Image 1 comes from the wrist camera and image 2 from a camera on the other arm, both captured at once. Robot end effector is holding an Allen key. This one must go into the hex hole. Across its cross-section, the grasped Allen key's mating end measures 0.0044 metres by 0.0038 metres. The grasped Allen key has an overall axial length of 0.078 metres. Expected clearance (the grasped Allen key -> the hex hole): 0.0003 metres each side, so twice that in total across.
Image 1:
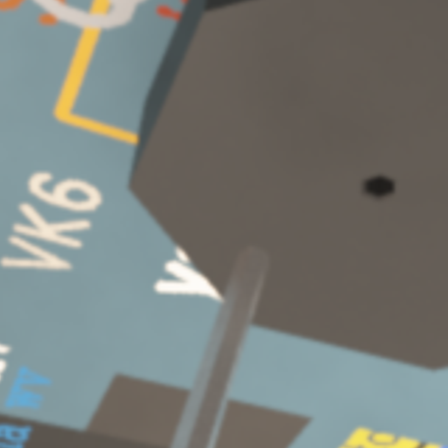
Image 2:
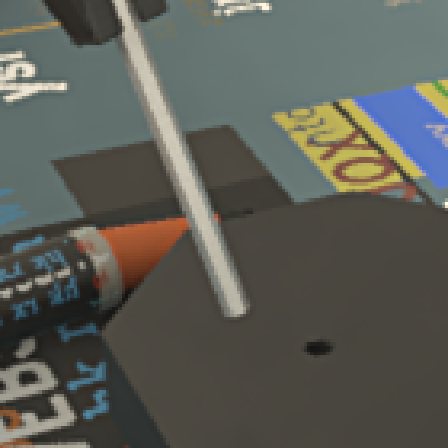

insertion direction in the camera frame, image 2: [-0.06, 0.84, 0.55]
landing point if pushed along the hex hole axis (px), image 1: [262, 174]

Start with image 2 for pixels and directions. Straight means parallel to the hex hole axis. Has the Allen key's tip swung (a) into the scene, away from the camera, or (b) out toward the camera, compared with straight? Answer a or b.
b

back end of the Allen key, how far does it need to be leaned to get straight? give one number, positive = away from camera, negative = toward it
-13.0°
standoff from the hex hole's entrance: 15.4 mm
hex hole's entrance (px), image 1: [379, 188]
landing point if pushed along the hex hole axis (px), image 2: [241, 385]
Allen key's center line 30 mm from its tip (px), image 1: [211, 389]
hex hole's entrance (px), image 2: [318, 346]
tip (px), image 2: [237, 312]
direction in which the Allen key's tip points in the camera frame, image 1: [-0.02, -0.52, 0.85]
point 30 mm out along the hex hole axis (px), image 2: [316, 202]

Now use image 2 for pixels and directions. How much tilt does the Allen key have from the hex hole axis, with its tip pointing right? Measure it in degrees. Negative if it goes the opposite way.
+17.8

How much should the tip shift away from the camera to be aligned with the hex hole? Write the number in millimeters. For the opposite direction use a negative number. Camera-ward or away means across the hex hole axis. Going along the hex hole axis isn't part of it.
+10.5

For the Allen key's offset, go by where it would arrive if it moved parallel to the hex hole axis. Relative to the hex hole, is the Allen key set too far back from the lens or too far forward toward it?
Too far forward toward the lens, 10.5 mm.
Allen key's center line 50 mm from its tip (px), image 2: [126, 29]
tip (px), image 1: [253, 258]
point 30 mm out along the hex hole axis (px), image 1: [376, 359]

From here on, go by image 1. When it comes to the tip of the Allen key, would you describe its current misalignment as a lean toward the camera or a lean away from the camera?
Away

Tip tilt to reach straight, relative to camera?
21.5° toward the camera.

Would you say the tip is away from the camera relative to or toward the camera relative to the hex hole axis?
toward
